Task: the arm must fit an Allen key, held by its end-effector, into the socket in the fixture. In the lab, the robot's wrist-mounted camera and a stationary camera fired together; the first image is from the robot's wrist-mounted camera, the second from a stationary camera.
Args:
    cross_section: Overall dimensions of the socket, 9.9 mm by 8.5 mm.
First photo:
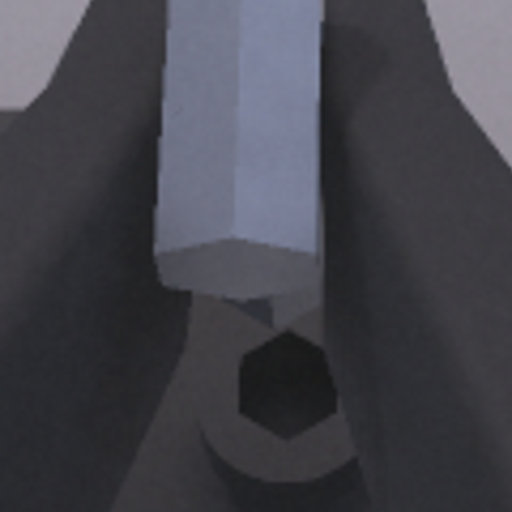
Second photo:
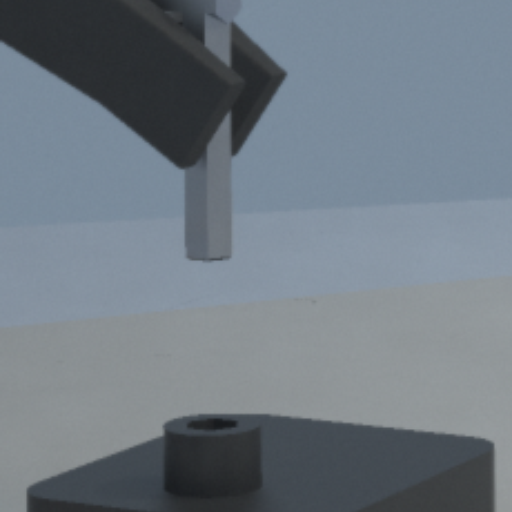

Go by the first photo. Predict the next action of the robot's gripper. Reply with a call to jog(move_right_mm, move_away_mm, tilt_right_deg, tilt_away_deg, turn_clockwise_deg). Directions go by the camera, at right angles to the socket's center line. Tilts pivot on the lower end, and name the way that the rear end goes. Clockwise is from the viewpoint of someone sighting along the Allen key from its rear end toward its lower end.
jog(0.1, 0.1, 0, 0, 0)
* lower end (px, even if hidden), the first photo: (276, 272)
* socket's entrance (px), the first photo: (288, 384)
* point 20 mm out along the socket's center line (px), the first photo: (280, 310)
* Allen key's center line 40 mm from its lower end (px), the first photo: (251, 26)
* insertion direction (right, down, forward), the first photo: [0.00, 0.54, 0.84]
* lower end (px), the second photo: (209, 257)
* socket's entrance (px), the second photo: (212, 424)
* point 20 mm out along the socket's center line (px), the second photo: (210, 309)
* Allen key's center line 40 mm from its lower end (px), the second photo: (206, 24)
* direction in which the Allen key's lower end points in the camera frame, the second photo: [0.00, 0.99, 0.11]
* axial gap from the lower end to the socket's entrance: 29.1 mm
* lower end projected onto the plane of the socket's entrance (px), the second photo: (211, 424)
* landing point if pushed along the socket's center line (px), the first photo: (287, 385)
